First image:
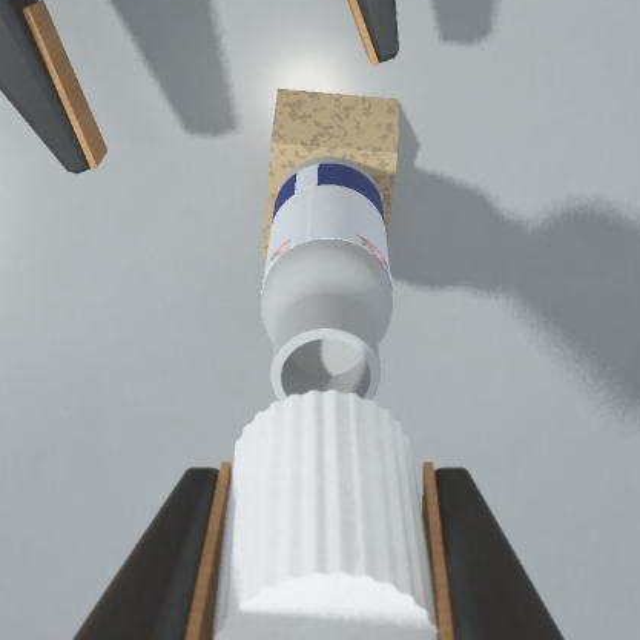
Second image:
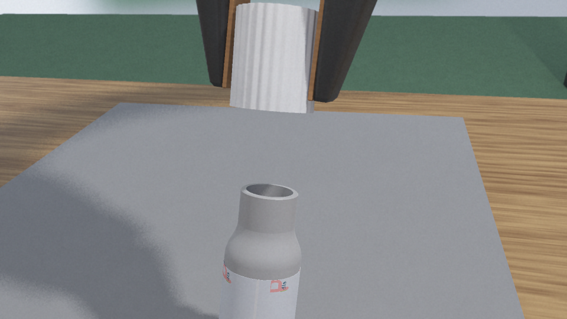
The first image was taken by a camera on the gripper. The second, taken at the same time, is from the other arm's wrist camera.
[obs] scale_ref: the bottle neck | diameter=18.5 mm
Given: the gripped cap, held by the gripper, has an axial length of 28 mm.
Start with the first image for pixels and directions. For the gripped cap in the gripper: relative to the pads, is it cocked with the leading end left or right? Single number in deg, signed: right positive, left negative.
-3
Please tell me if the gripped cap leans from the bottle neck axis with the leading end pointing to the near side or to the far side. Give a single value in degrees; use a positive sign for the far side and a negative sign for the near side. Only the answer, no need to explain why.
-2
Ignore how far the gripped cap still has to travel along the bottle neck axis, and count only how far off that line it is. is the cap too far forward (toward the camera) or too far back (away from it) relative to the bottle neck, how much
too far forward, 6 mm
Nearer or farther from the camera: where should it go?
farther
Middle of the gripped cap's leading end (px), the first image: (322, 465)
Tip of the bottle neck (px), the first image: (325, 377)
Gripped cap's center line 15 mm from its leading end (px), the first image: (324, 557)
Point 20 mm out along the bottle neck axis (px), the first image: (324, 464)
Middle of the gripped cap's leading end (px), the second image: (271, 108)
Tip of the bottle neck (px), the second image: (269, 190)
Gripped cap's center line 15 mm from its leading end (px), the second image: (276, 57)
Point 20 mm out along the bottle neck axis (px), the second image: (275, 128)
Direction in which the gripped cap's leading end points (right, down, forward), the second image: [-0.09, 0.99, 0.15]
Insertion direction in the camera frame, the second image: [-0.11, 0.98, 0.18]
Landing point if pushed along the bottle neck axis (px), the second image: (263, 194)
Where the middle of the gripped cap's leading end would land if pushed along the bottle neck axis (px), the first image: (325, 349)
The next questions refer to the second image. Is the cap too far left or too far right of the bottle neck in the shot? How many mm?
Left, 2 mm
